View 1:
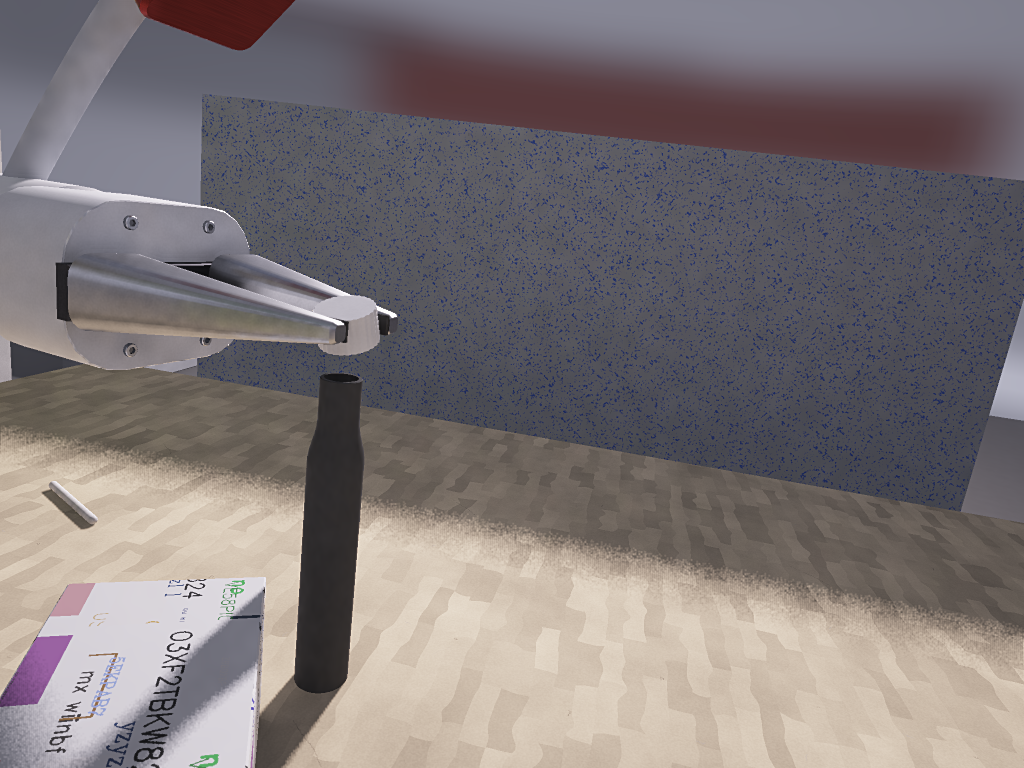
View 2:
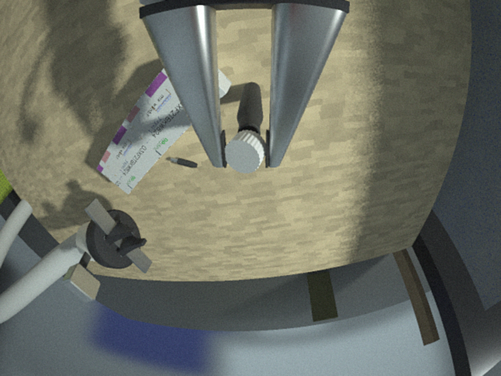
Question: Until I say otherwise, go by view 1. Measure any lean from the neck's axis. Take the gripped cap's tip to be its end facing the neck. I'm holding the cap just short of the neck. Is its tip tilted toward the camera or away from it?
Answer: Away from the camera.

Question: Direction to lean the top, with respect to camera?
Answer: Away from the camera.

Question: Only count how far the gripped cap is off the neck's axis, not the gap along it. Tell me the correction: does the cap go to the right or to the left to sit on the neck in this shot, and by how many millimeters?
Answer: To the left, 2 millimeters

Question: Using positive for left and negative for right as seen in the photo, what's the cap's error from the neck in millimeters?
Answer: -2 mm

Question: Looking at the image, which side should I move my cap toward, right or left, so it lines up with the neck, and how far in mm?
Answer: Left, 2 mm

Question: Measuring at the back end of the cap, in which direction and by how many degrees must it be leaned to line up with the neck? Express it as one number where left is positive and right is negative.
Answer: -10°
